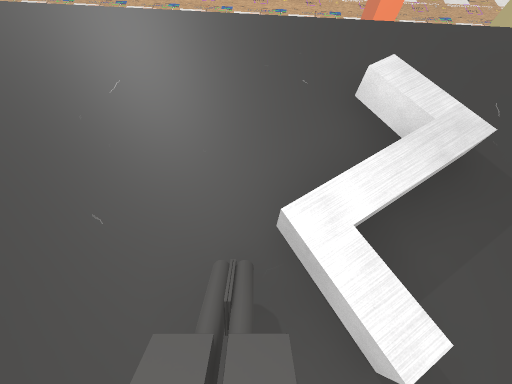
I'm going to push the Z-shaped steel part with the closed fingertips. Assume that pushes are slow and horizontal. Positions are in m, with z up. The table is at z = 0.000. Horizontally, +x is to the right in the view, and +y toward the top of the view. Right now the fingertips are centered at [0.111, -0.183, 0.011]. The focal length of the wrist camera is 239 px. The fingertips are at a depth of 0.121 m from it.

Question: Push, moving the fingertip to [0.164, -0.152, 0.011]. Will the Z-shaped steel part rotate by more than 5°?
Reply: No
